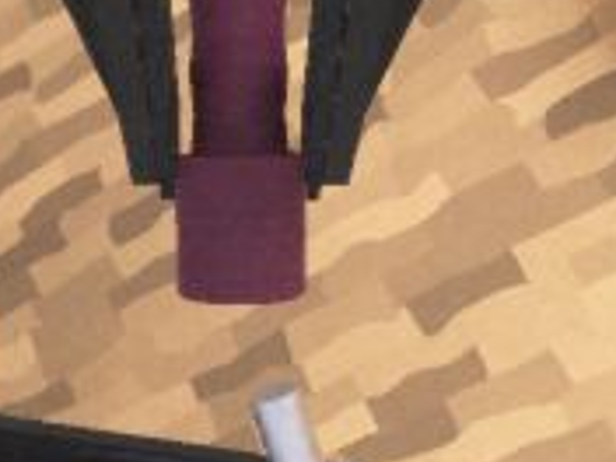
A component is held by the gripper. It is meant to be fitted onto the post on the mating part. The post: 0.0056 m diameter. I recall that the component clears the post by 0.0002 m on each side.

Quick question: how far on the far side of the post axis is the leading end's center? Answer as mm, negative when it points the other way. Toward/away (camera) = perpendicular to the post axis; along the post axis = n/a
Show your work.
Leading end at (241, 293), post at (273, 392)
Gap along the axis ≈ 10.4 mm
Pushed straight on, it lands at (271, 382)
Its miss has a component of 10.0 px away from the camera
Scale that way ≈ 2.87 px/mm
Offset = 10.0 / 2.87 = 3.5 mm
Answer: 3.5

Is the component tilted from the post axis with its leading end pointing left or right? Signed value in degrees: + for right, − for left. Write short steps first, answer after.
Leading end at (241, 293)
20 mm back along its center line: (239, 105)
If it were straight, that would be at (182, 116)
The difference has a component of 57.2 px right
At about 9.59 px/mm, that's 57.2 / 9.59 = 6.0 mm
Its rear end leans asin(6.0 / 20) = 17° that way, so its leading end points left
Answer: -17

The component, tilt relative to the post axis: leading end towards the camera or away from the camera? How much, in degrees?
towards, 3°
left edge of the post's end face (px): (248, 400)
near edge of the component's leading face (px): (246, 305)
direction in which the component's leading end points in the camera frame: [0.02, 0.99, 0.16]
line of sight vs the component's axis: 80°
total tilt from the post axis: 18°
